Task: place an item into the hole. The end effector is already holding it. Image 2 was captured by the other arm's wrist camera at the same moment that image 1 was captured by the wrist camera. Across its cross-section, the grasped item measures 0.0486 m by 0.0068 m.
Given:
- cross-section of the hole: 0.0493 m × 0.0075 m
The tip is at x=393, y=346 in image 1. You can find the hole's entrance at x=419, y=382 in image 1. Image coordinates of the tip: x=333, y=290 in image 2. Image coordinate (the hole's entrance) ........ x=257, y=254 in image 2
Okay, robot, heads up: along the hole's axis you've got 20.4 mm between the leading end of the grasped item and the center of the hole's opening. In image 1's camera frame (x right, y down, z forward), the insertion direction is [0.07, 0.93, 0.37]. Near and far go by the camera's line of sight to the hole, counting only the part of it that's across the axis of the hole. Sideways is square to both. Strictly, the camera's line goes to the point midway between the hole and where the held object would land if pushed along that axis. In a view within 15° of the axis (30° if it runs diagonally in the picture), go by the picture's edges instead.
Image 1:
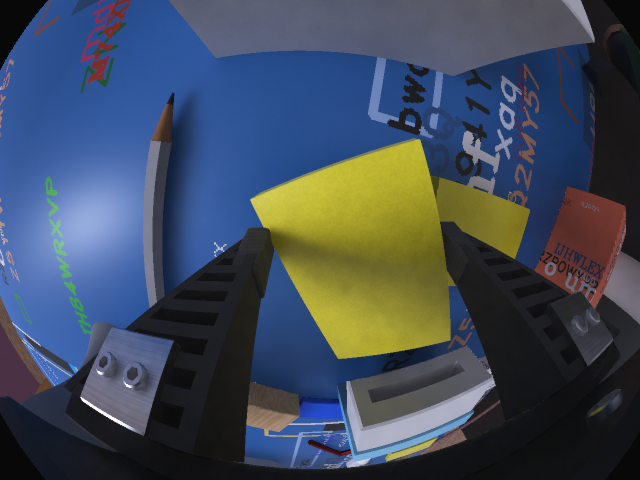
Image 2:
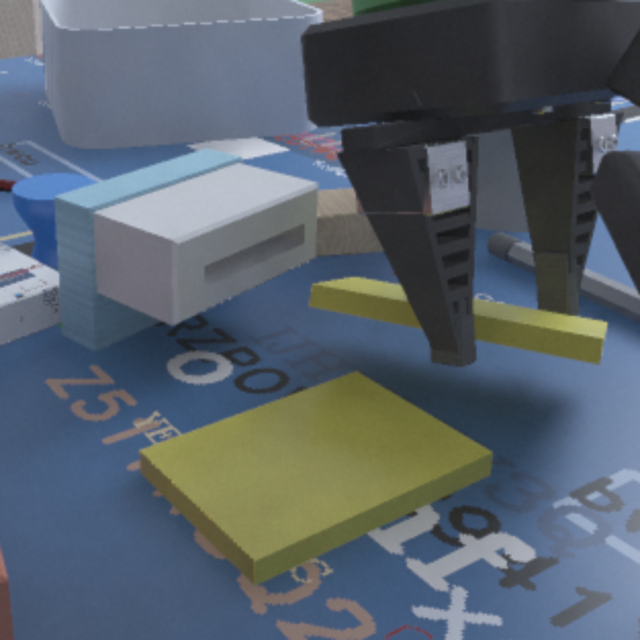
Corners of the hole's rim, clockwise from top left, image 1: x=367, y=389, x=457, y=360, x=464, y=370, x=372, y=403
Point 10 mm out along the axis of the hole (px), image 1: x=424, y=370
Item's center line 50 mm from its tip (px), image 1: x=359, y=247
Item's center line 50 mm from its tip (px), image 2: x=503, y=322
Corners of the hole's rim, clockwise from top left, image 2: x=204, y=266, x=304, y=223, x=304, y=243, x=204, y=288
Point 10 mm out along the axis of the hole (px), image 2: x=282, y=262
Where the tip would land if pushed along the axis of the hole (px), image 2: x=280, y=272
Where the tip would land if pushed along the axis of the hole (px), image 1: x=387, y=373
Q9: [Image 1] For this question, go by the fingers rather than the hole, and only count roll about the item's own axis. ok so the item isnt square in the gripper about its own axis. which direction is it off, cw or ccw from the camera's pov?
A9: cw
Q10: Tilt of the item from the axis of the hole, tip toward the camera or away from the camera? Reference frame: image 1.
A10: Away
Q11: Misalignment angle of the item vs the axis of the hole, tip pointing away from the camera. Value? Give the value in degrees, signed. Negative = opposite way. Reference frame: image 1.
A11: 10
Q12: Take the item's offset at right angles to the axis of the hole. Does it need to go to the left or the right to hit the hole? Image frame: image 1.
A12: right
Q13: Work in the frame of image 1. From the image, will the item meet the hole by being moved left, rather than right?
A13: No
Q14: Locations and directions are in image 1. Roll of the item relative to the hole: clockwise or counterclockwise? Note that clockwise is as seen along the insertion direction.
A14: Clockwise
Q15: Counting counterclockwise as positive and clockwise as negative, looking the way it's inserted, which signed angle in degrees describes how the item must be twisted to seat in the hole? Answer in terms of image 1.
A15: 20°
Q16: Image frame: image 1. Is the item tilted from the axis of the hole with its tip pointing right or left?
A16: Right
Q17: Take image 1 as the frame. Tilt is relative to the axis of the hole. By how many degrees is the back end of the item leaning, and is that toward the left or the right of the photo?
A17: 14°, toward the left.
